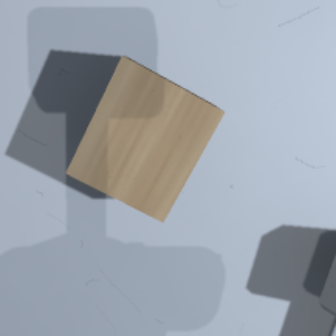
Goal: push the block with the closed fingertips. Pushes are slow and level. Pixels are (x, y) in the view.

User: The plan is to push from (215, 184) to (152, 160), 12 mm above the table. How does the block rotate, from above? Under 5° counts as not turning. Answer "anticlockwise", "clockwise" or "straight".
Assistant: clockwise
